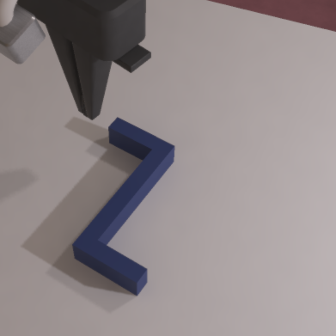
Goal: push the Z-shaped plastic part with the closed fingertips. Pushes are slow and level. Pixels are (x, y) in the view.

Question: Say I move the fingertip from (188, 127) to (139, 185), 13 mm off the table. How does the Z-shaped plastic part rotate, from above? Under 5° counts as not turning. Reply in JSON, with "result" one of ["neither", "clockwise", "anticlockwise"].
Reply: {"result": "neither"}
